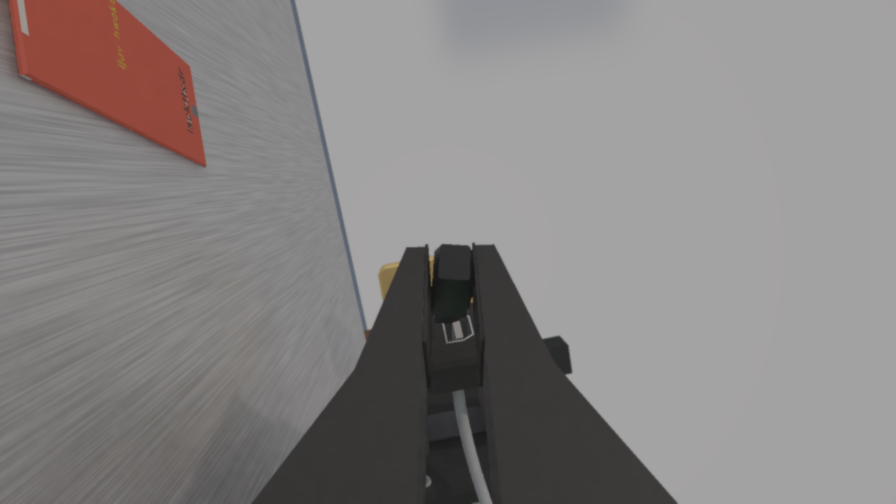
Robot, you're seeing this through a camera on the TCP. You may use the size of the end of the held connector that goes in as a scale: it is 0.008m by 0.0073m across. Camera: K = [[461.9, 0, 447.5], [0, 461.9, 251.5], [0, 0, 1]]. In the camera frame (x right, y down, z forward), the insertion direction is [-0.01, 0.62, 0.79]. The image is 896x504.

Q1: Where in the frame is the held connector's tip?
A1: (447, 311)
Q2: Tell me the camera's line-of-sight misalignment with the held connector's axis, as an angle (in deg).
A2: 20°
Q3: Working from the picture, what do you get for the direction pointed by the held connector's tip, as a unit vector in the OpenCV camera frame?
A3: [-0.05, 0.45, 0.89]
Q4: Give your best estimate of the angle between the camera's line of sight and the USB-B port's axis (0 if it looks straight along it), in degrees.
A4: 29°
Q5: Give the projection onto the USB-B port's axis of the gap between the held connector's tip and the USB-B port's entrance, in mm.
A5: 10.0 mm
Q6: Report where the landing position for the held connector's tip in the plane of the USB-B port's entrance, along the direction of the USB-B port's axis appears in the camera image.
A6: (447, 327)
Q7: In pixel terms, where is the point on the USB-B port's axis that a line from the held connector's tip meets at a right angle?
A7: (458, 310)
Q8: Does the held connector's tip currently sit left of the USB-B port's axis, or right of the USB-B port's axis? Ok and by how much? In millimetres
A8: left, 3.2 mm
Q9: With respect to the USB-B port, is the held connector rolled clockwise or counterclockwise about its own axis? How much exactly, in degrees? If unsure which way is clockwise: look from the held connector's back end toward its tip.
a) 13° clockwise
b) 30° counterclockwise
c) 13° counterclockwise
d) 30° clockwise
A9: a
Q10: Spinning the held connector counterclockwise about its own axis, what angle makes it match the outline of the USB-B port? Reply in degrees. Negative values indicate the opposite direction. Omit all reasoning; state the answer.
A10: 13
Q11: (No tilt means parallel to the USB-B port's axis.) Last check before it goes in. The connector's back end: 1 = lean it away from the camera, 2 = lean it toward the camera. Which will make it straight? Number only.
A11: 1
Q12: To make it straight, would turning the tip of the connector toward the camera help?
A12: Yes
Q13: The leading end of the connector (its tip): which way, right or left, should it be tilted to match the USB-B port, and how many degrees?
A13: Right, 3°
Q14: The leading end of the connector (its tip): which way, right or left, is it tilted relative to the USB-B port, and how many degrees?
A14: Left, 3°
